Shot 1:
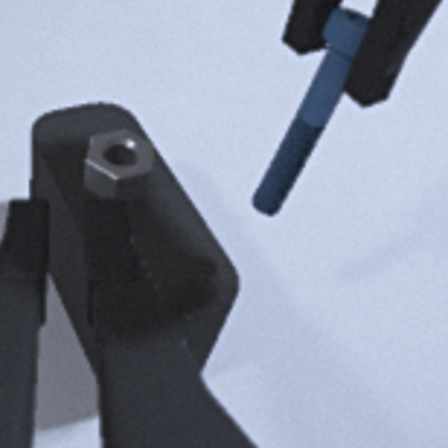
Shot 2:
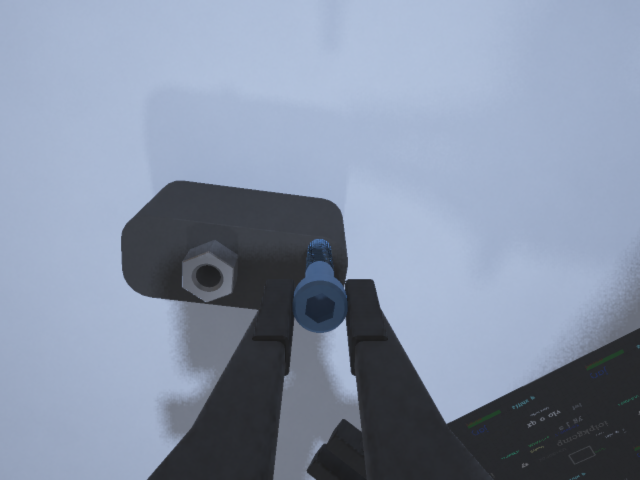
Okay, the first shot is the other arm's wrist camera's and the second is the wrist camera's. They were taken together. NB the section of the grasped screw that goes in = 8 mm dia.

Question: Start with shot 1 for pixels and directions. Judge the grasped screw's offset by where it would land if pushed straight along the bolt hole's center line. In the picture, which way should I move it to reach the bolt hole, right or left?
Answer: left
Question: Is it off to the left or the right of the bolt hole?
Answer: right
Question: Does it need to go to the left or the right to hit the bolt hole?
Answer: left
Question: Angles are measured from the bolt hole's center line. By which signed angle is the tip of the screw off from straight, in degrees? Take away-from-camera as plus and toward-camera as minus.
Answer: -7.7°
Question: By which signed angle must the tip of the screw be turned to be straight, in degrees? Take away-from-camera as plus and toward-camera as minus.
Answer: +7.7°
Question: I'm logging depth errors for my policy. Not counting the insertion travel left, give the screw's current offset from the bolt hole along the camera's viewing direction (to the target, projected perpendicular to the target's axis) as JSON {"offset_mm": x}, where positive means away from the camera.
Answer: {"offset_mm": -16.9}
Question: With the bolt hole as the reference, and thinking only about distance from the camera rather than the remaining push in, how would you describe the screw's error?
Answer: Closer to the camera than the target
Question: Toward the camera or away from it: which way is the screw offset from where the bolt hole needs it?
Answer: Toward
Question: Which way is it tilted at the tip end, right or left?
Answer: left
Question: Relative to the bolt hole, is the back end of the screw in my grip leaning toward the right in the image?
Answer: Yes
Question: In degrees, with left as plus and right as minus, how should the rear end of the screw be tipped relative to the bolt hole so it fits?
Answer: +7.8°
